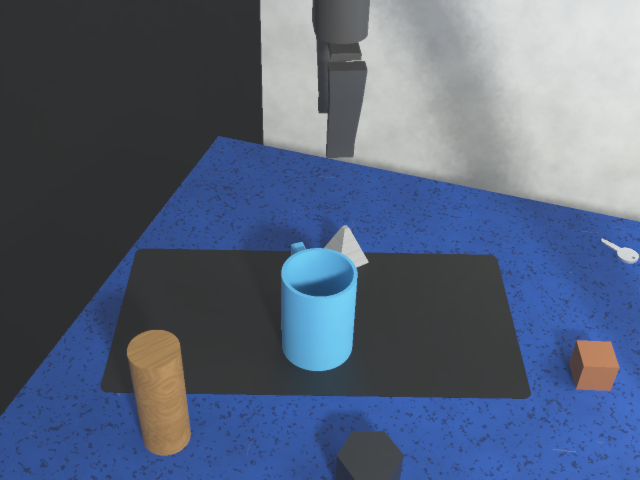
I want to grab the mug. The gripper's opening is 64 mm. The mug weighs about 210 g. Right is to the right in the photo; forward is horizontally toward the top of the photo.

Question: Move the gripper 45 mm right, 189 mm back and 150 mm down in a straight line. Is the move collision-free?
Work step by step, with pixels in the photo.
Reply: Path of the gripper's tip: (335, 132) to (387, 418)
Height above the table: 237 mm to 87 mm
Nothing is in the way.
Answer: Yes.
